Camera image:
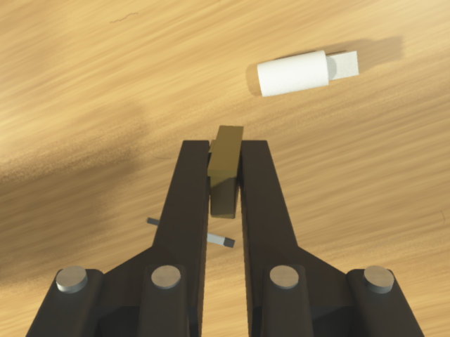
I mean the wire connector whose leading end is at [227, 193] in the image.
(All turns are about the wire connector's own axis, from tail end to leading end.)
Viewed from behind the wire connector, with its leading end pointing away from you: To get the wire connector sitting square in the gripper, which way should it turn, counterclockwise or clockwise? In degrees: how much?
Counterclockwise, 6°

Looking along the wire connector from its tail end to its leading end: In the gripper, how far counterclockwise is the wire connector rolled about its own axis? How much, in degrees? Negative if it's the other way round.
-6

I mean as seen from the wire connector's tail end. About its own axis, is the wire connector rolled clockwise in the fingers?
Yes
